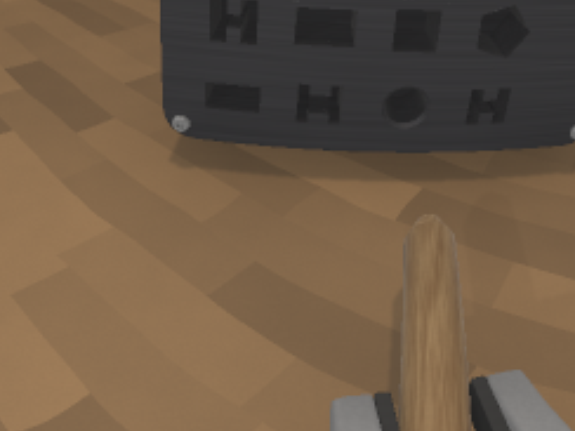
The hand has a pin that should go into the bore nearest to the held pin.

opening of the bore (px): (406,107)
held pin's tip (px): (428,222)
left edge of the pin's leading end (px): (416,225)
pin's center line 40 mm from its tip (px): (434,374)
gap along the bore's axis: 42.9 mm
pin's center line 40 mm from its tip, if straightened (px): (462,373)
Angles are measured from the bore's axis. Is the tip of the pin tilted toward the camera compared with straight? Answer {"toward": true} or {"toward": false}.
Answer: {"toward": false}
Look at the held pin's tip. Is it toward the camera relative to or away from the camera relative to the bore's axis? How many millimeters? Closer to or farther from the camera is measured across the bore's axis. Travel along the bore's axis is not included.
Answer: away, 4.8 mm
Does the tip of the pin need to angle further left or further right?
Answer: Further left
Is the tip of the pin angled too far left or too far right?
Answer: Too far right
